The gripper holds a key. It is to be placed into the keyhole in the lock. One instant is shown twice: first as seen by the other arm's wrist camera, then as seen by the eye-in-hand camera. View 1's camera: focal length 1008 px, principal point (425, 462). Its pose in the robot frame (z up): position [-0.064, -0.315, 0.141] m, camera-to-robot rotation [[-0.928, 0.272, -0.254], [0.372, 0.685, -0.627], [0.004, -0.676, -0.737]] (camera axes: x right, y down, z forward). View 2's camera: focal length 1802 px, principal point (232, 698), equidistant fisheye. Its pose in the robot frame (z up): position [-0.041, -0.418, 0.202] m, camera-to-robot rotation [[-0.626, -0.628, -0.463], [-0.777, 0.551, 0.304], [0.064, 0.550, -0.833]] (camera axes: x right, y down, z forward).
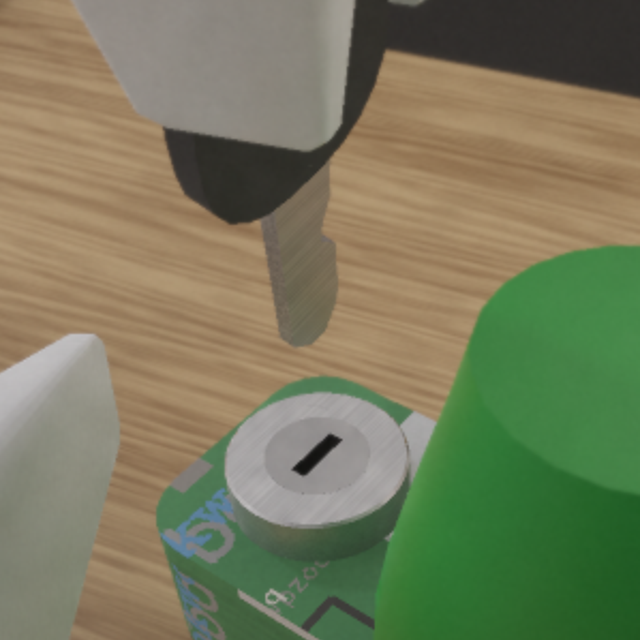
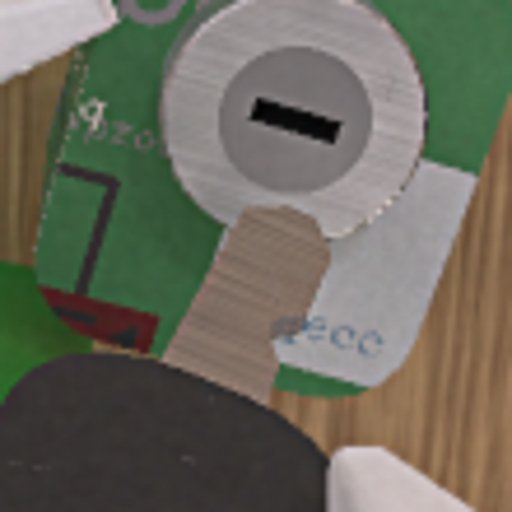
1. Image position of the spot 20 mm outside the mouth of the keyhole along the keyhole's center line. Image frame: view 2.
(319, 185)
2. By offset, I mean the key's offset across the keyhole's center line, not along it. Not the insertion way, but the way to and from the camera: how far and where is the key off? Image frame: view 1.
2.8 mm too close to the camera
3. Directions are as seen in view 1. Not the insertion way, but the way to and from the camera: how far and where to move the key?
2.8 mm farther from the camera
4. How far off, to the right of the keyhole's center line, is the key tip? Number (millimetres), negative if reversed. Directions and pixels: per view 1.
0.9
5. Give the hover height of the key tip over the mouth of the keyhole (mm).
23.0
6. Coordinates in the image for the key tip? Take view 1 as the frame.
(312, 332)
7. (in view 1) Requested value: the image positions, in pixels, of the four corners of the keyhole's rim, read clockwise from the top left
(290, 469), (329, 433), (343, 439), (304, 477)
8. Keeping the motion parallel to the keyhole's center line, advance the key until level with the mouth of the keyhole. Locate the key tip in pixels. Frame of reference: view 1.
(326, 469)
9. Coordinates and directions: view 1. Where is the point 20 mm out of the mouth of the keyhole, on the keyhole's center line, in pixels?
(304, 337)
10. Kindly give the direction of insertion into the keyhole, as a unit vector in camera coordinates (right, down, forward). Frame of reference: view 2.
[-0.06, -0.55, 0.83]
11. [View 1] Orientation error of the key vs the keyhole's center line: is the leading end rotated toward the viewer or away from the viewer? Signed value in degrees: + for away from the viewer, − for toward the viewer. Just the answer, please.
19.3
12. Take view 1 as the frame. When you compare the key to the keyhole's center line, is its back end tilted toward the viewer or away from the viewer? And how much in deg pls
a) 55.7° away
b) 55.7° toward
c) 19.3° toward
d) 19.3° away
c
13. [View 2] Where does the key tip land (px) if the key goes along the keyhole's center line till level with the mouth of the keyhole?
(271, 142)
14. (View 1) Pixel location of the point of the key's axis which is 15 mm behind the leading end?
(303, 254)
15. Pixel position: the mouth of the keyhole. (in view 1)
(317, 454)
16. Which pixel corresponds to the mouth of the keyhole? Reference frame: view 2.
(295, 120)
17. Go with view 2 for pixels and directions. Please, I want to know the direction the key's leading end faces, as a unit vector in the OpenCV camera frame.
[0.24, -0.64, 0.73]
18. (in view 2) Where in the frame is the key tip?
(295, 222)
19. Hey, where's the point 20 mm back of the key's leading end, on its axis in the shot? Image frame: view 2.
(234, 346)
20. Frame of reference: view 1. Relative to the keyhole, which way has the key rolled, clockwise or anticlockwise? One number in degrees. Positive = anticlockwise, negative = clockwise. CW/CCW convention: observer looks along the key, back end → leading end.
-1.9
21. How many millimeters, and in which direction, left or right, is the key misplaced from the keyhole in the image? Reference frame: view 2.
2.7 mm, left
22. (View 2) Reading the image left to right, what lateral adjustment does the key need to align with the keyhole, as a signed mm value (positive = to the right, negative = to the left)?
+2.7 mm
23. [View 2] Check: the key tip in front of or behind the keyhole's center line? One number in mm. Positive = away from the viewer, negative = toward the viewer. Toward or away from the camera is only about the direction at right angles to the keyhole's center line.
1.3
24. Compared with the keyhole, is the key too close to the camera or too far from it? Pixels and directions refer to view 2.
Too far
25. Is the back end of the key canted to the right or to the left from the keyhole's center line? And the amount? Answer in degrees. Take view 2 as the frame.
19.2° left
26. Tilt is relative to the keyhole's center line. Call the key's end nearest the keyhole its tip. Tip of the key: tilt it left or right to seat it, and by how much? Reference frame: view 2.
Left by 19.2°
